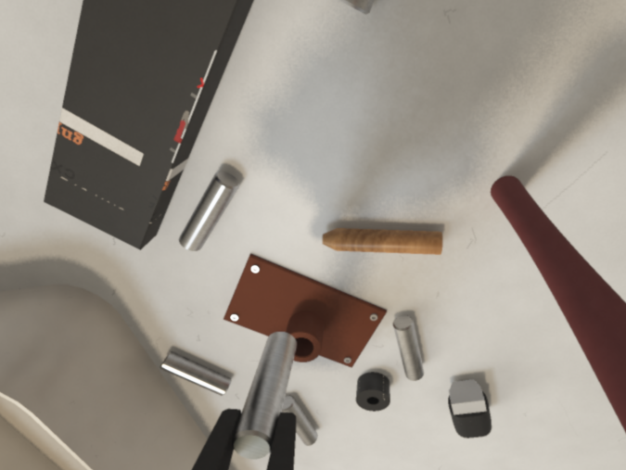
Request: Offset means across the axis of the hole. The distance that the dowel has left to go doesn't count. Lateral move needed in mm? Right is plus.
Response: 9 mm
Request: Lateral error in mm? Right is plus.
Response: -9 mm
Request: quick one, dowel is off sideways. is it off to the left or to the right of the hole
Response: to the left
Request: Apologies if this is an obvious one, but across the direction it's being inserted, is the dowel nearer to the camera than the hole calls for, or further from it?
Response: nearer
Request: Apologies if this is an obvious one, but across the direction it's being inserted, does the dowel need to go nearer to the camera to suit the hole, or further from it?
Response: further
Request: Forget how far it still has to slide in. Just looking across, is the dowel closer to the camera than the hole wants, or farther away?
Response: closer
